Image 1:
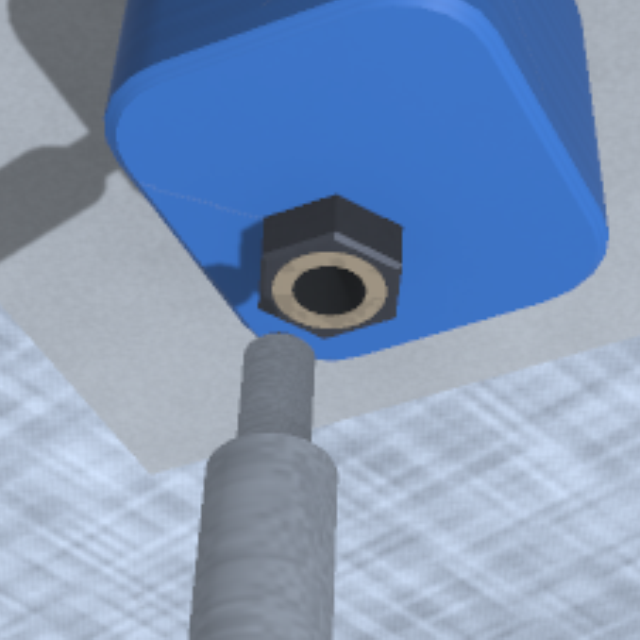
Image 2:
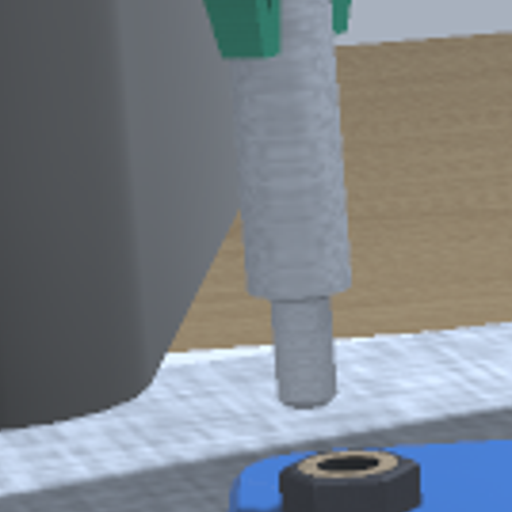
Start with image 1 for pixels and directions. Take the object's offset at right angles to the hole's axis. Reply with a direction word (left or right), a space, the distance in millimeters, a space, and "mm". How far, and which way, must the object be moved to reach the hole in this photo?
right 3.6 mm
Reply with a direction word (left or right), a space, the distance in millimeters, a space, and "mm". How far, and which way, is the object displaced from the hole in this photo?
left 3.6 mm
